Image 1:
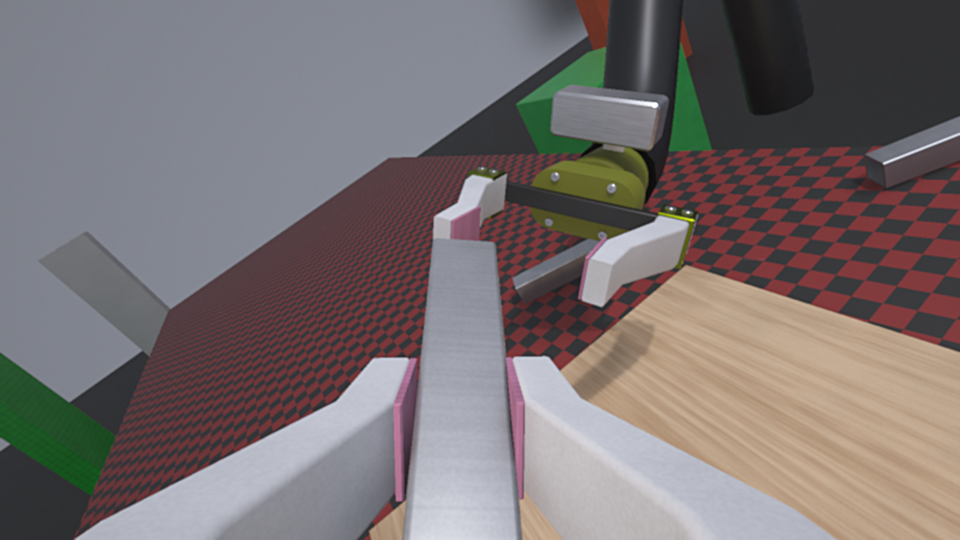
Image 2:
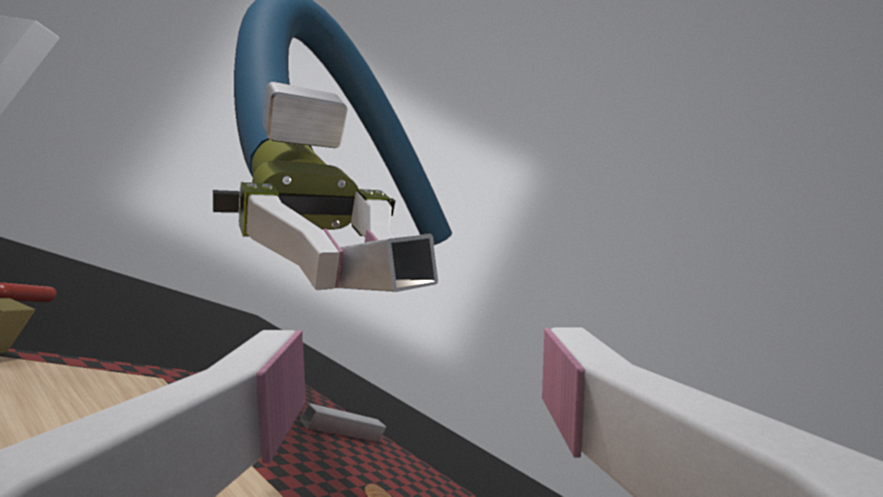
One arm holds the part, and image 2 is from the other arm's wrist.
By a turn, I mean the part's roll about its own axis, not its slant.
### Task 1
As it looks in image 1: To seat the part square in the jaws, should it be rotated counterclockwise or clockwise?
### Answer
counterclockwise
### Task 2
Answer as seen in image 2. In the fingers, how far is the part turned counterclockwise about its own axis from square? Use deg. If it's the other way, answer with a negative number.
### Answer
+5
